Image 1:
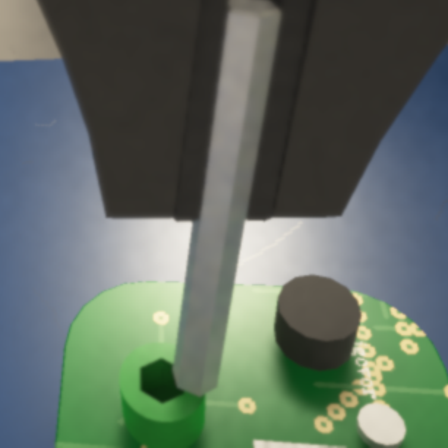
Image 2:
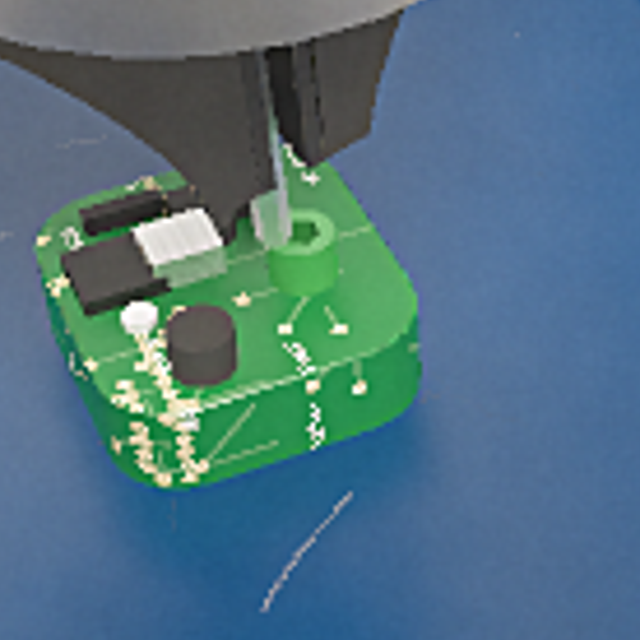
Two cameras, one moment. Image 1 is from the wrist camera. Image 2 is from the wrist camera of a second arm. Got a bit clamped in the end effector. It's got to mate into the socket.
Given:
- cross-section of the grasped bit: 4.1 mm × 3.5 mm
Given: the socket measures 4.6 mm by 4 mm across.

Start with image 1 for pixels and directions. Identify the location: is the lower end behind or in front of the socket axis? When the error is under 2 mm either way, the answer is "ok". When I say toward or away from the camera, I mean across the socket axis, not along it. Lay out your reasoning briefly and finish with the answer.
Image 1: lower end at (194, 380), socket at (162, 380)
Image 2: lower end at (274, 235), socket at (299, 232)
Let g be the gap along the axis, d the offset away from image 1's camera, and s the offset to the right in image 1
s ≈ 2.9 mm
In image 1 it looks 0.1 mm out along the axis: 0.49 g + 0.87 d - 0.03 s = 0.1
In image 2 it looks 0.0 mm out along the axis: 0.77 g - 0.61 d - 0.18 s = 0.0
Solving: g = 0.6 mm, d = -0.1 mm
Answer: ok
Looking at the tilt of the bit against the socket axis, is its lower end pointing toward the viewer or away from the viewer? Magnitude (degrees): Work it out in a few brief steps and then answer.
If it were straight, the bit would be seen about 29° from end-on
It's seen about 44° from end-on
Its upper end leans 44 - 29 = 15° away from the viewer, so its lower end points toward the viewer
Answer: toward, 15°
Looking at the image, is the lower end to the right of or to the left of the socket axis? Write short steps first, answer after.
Lower end at (194, 380), socket at (162, 380)
Gap along the axis ≈ 0.6 mm
Pushed straight in, it lands at (194, 383)
Its miss has a component of 32.3 px to the right
Scale that way ≈ 11.27 px/mm
Offset = 32.3 / 11.27 = 2.9 mm
Answer: right
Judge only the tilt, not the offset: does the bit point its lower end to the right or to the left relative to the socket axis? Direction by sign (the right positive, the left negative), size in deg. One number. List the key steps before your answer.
Lower end at (194, 380)
30 mm back along its center line: (239, 82)
If it were straight, that would be at (197, 140)
The difference has a component of 47.8 px to the right
At about 15.17 px/mm, that's 47.8 / 15.17 = 3.2 mm
Its upper end leans asin(3.2 / 30) = 6° that way, so its lower end points to the left
Answer: -6
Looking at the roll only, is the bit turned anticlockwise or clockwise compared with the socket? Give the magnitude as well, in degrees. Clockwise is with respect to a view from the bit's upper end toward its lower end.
anticlockwise, 10°
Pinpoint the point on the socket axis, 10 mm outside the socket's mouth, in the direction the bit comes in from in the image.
(159, 317)
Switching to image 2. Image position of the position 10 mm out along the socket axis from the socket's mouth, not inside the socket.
(292, 161)
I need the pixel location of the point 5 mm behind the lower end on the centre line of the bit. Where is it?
(270, 209)
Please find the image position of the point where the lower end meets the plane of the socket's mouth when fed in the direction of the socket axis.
(275, 239)
